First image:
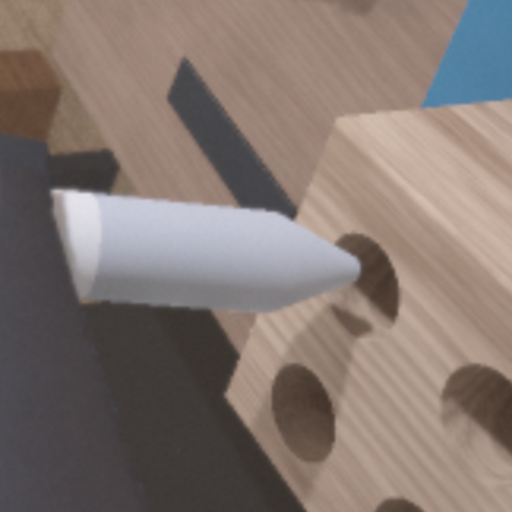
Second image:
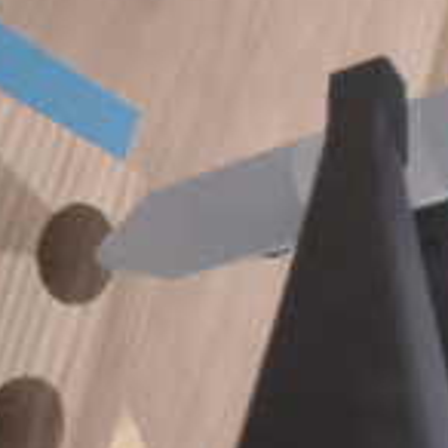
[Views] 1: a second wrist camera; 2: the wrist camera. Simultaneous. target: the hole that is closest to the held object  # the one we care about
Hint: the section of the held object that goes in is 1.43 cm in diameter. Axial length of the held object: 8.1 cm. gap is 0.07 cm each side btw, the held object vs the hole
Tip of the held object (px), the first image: (353, 269)
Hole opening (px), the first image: (360, 286)
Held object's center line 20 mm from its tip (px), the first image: (222, 258)
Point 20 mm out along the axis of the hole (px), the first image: (246, 306)
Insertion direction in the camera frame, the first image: [0.91, -0.10, 0.40]
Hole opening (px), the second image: (78, 254)
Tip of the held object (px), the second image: (102, 256)
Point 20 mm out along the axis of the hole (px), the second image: (173, 254)
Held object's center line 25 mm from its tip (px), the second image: (234, 212)
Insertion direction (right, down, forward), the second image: [-0.85, 0.08, 0.53]
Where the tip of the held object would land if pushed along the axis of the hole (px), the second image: (93, 256)
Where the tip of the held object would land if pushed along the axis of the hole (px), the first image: (364, 267)
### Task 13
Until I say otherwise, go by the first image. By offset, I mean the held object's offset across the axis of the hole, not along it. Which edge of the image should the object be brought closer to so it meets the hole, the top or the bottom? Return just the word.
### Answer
bottom
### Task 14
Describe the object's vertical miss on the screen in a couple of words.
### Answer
Too far up
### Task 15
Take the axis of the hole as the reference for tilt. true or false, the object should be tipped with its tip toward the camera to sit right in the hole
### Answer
false
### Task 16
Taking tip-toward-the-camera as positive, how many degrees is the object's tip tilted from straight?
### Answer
10 degrees
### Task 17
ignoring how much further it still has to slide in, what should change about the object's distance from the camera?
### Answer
make it farther
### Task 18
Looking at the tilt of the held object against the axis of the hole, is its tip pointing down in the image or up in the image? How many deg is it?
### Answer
13° down
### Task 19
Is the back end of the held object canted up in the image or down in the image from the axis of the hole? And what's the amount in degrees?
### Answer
13° up
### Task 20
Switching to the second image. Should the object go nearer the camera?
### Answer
Yes
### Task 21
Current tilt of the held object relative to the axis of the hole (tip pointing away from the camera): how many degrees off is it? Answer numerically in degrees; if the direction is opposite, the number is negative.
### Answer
-7
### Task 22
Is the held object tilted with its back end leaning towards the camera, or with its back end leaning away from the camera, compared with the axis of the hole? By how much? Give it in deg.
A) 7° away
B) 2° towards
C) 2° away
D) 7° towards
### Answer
A
